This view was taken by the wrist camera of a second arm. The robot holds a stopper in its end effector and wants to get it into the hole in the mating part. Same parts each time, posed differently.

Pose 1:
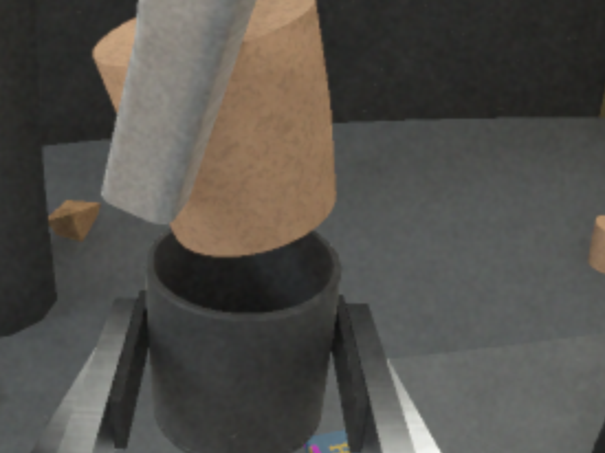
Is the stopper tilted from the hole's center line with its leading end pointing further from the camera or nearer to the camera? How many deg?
2° further

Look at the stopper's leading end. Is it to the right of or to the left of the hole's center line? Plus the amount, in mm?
1 mm right

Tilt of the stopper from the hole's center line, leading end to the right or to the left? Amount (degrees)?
15° right

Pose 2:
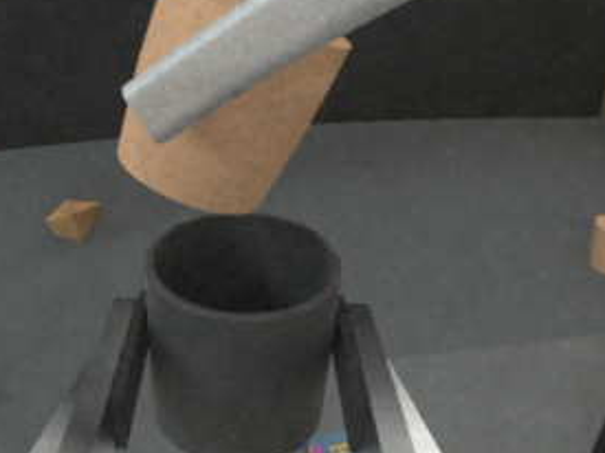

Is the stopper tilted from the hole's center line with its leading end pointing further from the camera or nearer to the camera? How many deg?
4° nearer

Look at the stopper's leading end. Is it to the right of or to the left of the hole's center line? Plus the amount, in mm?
9 mm left

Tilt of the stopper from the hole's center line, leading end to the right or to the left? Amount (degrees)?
21° left

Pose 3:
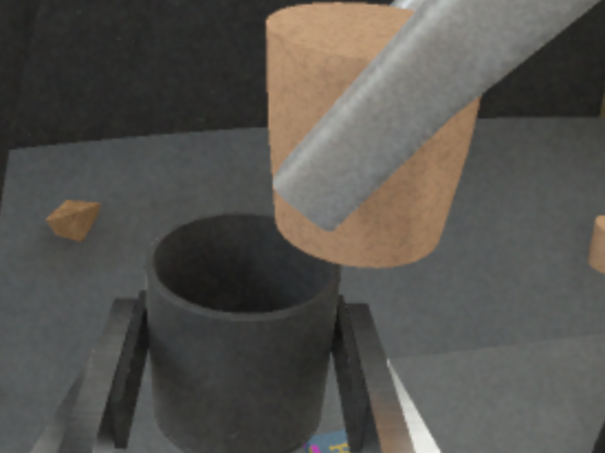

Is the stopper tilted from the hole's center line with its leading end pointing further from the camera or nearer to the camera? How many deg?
0°

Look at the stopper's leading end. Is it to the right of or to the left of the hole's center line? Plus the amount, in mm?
17 mm right

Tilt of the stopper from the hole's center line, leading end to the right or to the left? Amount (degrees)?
0°

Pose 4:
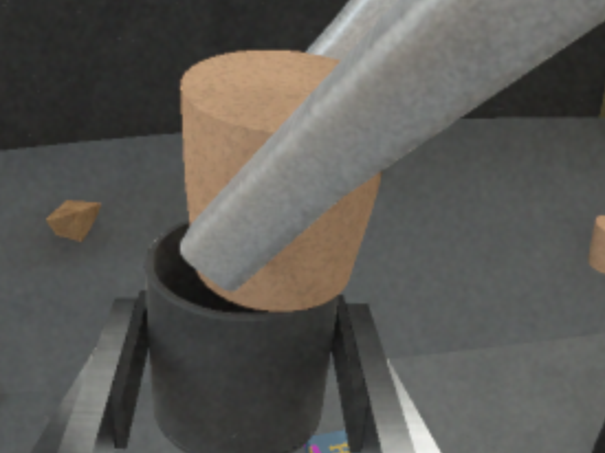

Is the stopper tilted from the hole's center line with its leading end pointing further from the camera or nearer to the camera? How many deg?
3° further

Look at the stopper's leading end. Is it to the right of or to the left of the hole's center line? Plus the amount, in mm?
5 mm right

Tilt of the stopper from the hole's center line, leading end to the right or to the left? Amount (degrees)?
2° left

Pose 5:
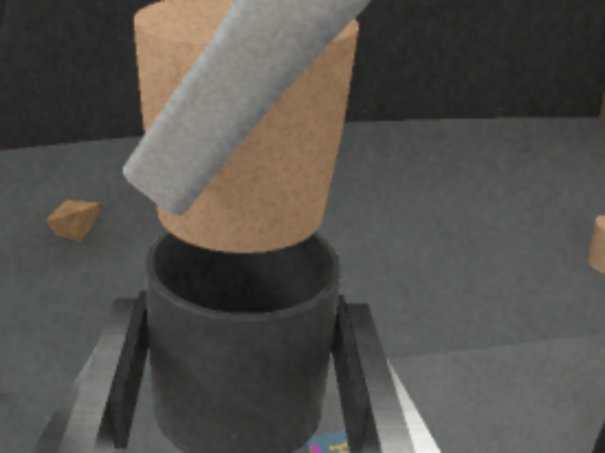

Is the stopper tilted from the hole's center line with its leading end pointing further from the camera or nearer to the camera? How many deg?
0°

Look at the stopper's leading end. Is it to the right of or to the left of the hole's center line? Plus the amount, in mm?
1 mm left

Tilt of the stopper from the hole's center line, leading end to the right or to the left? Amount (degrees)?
0°

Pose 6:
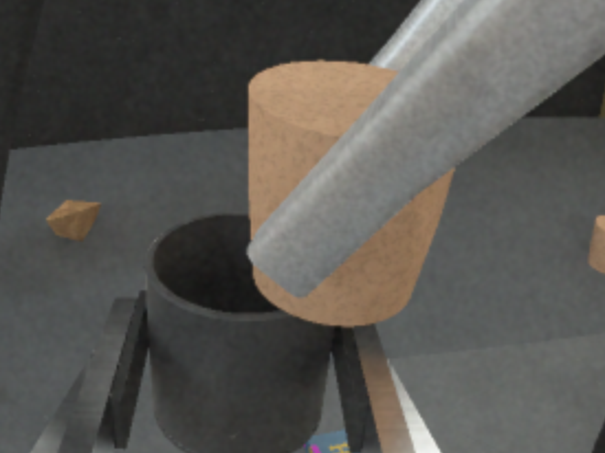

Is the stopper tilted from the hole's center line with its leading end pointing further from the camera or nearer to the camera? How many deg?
0°

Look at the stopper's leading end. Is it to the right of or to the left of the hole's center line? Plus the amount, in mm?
14 mm right

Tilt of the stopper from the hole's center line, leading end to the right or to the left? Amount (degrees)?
2° left

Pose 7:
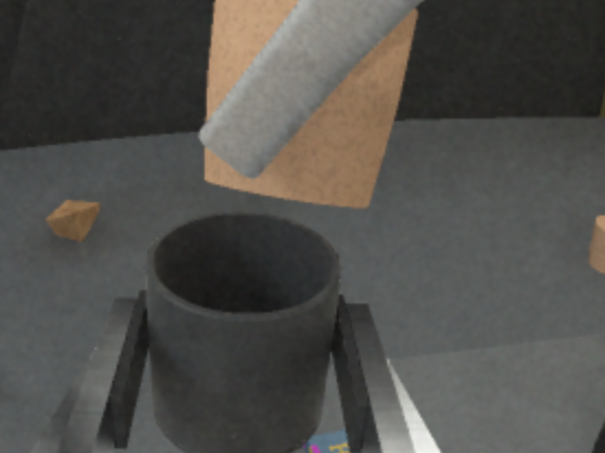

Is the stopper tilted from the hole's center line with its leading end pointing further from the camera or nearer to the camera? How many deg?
23° nearer

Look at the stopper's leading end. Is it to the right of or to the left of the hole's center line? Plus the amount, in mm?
6 mm right

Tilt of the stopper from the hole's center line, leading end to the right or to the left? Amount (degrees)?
6° left

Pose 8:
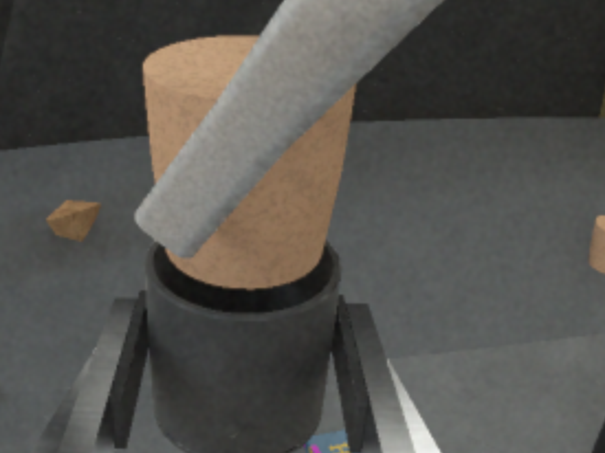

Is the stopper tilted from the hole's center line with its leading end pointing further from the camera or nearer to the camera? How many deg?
0°

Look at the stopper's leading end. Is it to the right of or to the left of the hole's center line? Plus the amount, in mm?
0 mm

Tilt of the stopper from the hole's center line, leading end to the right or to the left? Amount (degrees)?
0°
